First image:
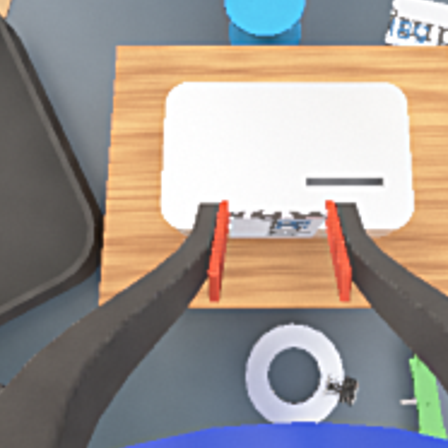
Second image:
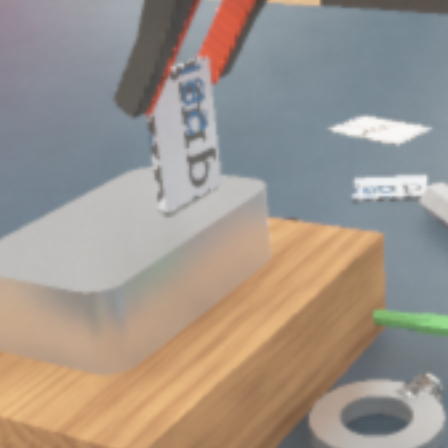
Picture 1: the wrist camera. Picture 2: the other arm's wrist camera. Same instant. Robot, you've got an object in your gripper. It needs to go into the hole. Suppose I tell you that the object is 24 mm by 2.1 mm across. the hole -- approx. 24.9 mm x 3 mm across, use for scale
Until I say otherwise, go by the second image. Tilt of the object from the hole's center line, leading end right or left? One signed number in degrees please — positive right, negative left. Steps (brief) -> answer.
Leading end at (191, 198)
30 mm back along its center line: (177, 74)
If it were straight, that would be at (175, 76)
The difference has a component of 2.0 px right
At about 4.34 px/mm, that's 2.0 / 4.34 = 0.5 mm
Its rear end leans asin(0.5 / 30) = 1° that way, so its leading end points left
=> -1

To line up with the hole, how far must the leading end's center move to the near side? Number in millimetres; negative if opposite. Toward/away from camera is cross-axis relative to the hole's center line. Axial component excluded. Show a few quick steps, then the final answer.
The second image: leading end at (191, 198), hole at (192, 200)
The first image: leading end at (270, 233), hole at (345, 181)
Let g be the gap along the axis, d the offset away from the second image's camera, and s the offset to the right in the second image
s ≈ 0.0 mm
In the second image it looks 0.6 mm out along the axis: 0.94 g + 0.34 d = 0.6
In the first image it looks -24.1 mm out along the axis: 0.23 g + 0.9 d - 0.37 s = -24.1
Solving: g = 11.4 mm, d = -29.7 mm
=> -29.7

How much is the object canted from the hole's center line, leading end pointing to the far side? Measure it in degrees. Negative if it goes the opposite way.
-3
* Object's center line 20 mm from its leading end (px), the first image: (275, 222)
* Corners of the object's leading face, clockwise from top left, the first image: (229, 229), (311, 230), (311, 237), (229, 236)
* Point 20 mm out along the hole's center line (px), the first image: (353, 168)
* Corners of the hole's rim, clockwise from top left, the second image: (161, 216), (211, 185), (220, 186), (170, 217)
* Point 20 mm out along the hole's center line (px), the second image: (182, 131)
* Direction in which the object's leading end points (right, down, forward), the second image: [0.06, 0.90, 0.44]
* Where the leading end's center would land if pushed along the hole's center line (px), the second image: (197, 241)
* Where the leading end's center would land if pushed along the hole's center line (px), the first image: (270, 238)

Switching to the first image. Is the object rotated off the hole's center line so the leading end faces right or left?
Left

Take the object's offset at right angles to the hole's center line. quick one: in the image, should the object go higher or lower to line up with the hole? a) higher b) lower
a

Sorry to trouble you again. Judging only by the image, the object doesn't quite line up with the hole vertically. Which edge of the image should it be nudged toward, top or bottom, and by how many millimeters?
Top, 17.7 mm
